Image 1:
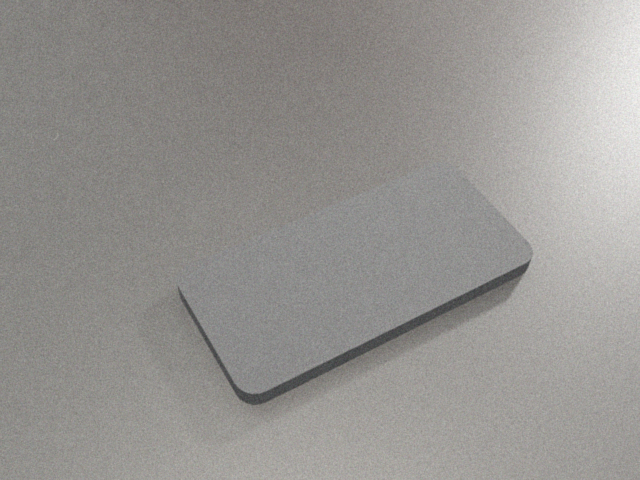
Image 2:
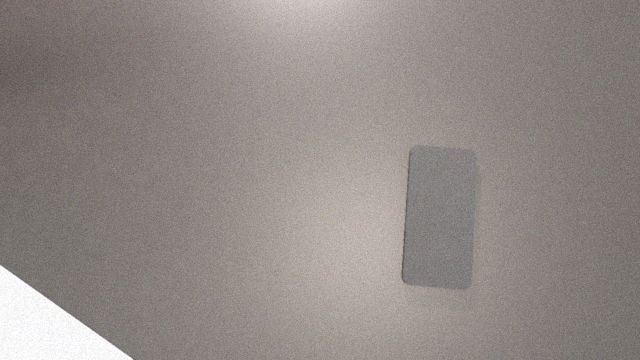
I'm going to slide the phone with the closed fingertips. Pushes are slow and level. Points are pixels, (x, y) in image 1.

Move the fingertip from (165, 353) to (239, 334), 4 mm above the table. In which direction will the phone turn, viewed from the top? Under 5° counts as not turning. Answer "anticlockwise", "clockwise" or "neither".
neither
